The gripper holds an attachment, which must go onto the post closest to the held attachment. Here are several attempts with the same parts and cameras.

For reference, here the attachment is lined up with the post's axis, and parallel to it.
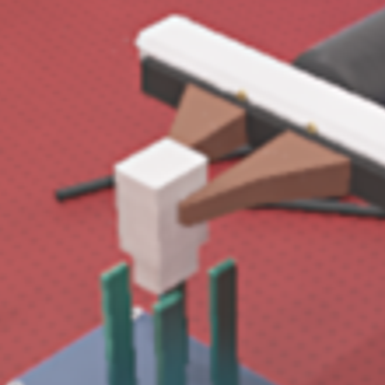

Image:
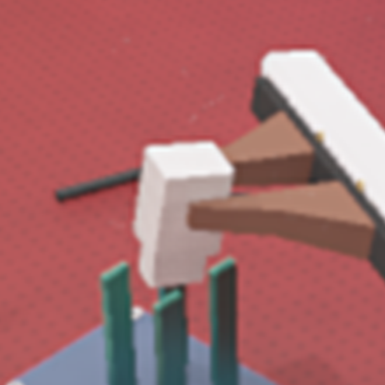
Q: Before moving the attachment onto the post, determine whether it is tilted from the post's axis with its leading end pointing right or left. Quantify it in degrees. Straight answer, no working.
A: left, 10°

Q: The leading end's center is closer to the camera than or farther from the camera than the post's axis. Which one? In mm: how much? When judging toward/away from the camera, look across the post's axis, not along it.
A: closer, 3.9 mm

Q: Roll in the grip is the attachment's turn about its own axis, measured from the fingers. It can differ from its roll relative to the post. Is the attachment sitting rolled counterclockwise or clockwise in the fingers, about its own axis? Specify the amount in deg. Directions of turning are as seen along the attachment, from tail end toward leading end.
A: 0°
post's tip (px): (167, 298)
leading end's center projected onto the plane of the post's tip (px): (172, 304)
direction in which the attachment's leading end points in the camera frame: [-0.22, 0.84, 0.50]

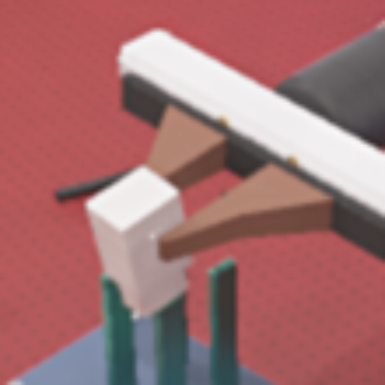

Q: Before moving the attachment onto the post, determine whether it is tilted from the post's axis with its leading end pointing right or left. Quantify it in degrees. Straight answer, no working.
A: right, 8°

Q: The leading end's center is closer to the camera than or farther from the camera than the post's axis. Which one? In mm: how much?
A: closer, 2.8 mm

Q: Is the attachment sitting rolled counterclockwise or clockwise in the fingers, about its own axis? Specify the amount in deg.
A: clockwise, 6°
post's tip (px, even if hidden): (167, 298)
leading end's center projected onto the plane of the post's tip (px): (157, 303)
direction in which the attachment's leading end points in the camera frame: [0.05, 0.72, 0.70]

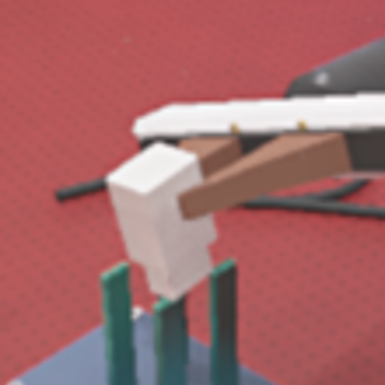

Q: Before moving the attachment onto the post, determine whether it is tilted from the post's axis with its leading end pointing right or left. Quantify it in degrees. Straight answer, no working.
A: right, 11°

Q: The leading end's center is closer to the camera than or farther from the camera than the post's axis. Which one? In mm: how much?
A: closer, 6.0 mm

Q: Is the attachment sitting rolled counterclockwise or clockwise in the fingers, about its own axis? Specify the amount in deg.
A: clockwise, 7°
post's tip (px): (167, 298)
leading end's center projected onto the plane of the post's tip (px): (183, 307)
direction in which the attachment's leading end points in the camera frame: [0.13, 0.82, 0.56]
